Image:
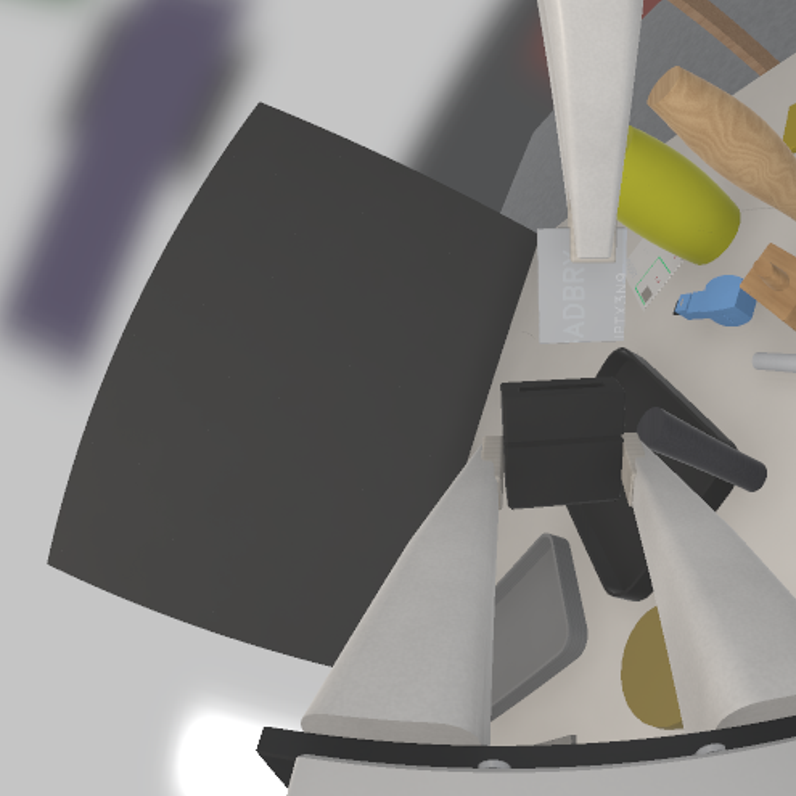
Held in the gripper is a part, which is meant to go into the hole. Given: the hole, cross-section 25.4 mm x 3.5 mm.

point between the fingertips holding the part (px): x=591, y=260
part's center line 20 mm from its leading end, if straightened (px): x=581, y=271
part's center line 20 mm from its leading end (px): x=582, y=271

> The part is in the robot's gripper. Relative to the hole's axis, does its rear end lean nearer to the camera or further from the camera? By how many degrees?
nearer, 2 degrees

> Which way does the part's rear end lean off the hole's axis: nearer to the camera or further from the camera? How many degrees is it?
nearer, 2 degrees
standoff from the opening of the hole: 15.0 mm
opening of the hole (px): x=561, y=386
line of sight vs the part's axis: 73 degrees

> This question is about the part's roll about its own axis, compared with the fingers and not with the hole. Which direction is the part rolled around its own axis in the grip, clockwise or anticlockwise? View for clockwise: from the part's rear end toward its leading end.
anticlockwise
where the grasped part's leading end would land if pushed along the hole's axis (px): x=581, y=391

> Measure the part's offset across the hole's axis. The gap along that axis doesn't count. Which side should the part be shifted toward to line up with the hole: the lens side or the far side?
the far side

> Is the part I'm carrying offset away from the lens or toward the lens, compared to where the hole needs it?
It's offset toward the lens.
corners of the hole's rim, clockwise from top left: x=518, y=387, x=602, y=382, x=604, y=386, x=519, y=391
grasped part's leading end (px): x=581, y=341

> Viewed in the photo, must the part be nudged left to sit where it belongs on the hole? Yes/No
Yes
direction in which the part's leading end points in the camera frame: [0.02, 0.91, 0.42]
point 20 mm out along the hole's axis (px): x=561, y=321
